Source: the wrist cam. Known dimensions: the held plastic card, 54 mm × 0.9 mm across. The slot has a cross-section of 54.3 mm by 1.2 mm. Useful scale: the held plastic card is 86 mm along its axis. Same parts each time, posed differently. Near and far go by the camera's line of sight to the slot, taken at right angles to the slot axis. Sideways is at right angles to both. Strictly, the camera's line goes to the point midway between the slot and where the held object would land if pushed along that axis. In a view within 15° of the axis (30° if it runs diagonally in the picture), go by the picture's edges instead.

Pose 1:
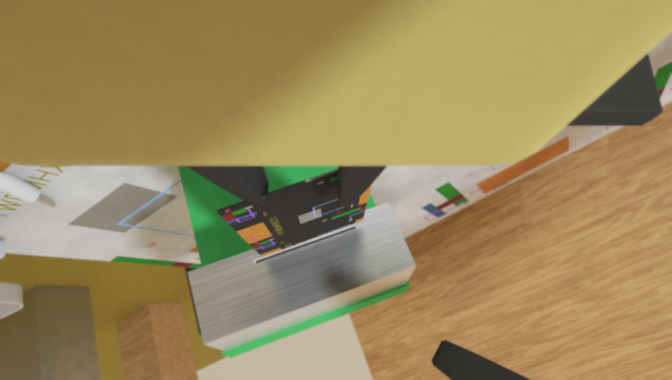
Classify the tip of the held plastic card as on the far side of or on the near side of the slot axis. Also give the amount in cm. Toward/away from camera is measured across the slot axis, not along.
0.0 cm
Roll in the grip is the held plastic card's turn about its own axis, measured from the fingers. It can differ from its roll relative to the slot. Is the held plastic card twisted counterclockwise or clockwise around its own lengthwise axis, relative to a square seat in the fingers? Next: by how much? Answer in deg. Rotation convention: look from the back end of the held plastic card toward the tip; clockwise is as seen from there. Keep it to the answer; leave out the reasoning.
20.2° counterclockwise
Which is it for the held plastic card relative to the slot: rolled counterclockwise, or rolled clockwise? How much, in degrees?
0.2° counterclockwise
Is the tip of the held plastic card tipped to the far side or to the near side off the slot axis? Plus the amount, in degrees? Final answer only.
6.9° to the far side
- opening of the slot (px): [306, 244]
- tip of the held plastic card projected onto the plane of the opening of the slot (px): [313, 241]

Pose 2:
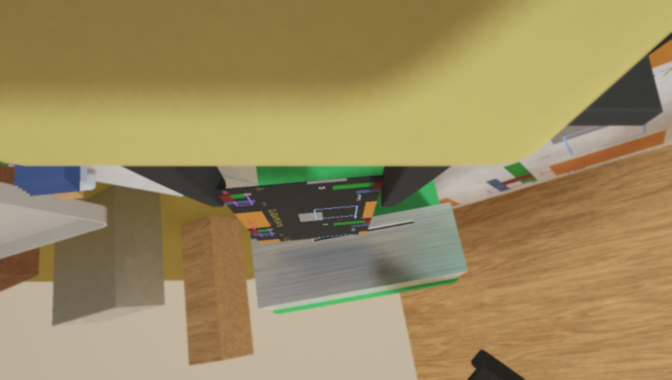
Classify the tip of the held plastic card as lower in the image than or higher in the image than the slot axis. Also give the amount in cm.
0.6 cm lower
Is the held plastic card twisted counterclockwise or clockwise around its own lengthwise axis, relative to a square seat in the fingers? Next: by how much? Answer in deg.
5.3° counterclockwise
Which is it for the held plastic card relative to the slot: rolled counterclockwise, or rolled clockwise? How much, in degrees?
4.2° clockwise
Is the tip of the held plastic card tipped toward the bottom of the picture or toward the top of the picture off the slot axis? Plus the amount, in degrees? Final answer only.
1.2° down
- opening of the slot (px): [363, 231]
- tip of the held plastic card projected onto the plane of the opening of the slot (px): [317, 242]

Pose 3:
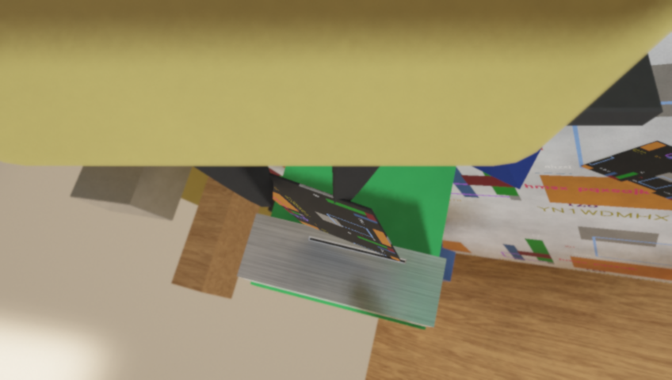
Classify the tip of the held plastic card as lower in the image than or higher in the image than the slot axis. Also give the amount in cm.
0.0 cm
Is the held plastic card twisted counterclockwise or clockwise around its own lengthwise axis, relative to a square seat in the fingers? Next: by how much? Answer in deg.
23.9° clockwise
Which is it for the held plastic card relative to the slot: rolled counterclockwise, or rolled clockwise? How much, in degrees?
9.3° clockwise
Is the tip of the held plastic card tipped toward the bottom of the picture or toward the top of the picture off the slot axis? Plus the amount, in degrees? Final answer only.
2.9° down
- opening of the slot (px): [356, 249]
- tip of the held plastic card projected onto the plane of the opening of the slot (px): [350, 248]

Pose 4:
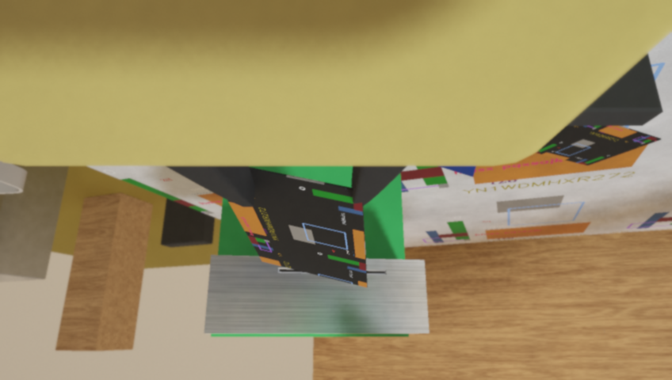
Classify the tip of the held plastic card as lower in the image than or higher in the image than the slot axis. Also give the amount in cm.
0.2 cm lower
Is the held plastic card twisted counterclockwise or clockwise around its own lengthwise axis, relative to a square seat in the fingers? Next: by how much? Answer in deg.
16.3° clockwise
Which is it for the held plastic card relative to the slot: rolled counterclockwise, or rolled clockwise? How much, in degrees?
16.7° clockwise
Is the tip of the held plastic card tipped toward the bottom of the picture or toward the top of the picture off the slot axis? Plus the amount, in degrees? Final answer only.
13.9° down
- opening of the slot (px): [333, 271]
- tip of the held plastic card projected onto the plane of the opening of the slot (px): [312, 275]

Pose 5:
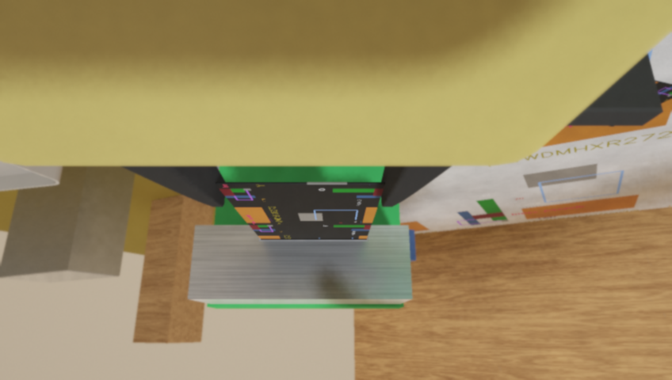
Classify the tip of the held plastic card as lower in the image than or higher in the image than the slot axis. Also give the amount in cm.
0.0 cm
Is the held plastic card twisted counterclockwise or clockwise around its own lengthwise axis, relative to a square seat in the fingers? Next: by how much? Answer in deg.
0.0°
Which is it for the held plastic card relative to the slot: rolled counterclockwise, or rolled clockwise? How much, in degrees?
0.0°
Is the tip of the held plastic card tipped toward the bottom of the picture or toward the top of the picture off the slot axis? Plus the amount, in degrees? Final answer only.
0.0°
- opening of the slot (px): [313, 238]
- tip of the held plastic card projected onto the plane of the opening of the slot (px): [313, 238]

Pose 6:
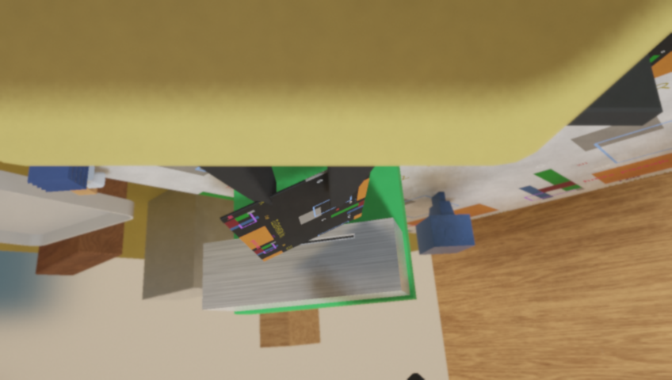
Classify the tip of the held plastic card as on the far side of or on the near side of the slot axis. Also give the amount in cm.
0.8 cm to the near side
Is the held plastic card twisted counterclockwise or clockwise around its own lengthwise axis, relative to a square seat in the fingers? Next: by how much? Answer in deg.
25.7° counterclockwise
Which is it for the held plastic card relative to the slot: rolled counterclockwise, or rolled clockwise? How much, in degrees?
21.4° counterclockwise
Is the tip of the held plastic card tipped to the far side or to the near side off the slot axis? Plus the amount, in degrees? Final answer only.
12.9° to the far side
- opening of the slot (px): [304, 242]
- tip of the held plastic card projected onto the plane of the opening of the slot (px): [320, 241]

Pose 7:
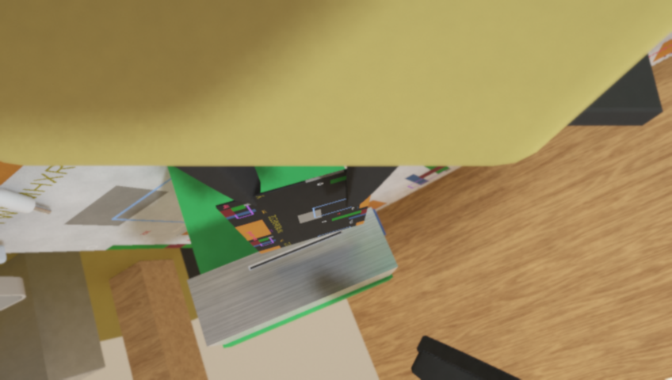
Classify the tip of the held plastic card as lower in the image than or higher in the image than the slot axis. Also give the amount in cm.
0.2 cm higher
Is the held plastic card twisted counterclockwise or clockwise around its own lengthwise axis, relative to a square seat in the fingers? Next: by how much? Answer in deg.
16.7° counterclockwise
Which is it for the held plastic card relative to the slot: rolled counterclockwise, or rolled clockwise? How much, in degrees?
5.5° clockwise
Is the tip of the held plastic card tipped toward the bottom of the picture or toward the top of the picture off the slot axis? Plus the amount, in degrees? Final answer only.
0.0°
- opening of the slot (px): [296, 249]
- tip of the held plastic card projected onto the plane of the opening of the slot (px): [314, 246]

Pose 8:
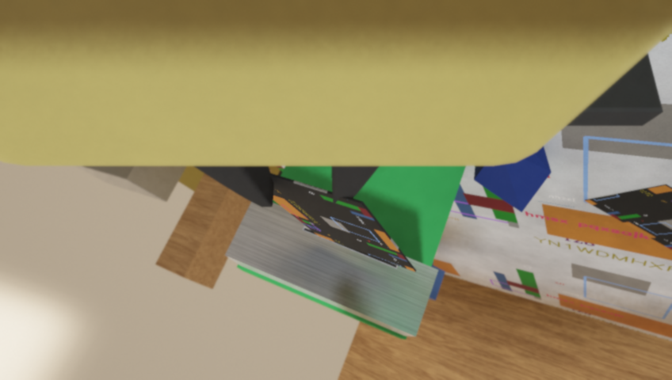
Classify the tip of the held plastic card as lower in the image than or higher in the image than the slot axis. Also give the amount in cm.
0.7 cm lower
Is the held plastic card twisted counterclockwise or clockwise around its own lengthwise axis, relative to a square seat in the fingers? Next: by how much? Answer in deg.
25.3° clockwise
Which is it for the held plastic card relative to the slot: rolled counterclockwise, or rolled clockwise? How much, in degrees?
1.6° clockwise
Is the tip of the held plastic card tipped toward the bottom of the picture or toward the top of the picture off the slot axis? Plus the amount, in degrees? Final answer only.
6.4° down
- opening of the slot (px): [349, 247]
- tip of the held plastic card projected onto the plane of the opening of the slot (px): [361, 259]
